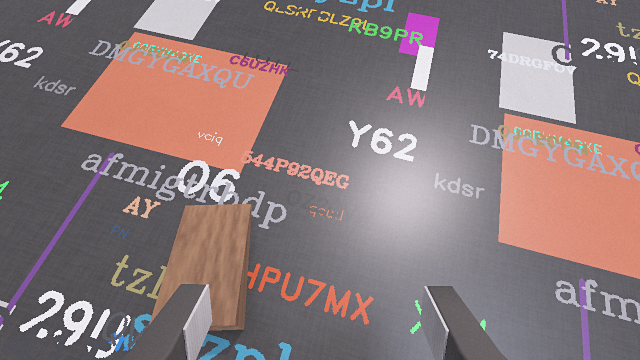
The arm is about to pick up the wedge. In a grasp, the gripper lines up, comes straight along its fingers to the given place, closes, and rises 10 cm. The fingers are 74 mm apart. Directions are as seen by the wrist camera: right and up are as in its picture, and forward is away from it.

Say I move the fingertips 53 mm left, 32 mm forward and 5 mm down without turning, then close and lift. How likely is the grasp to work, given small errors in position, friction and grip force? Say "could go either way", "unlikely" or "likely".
could go either way

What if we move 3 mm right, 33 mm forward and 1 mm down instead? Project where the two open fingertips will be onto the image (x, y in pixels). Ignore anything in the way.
(240, 278) and (406, 279)

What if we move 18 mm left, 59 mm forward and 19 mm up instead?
(211, 226) and (354, 227)
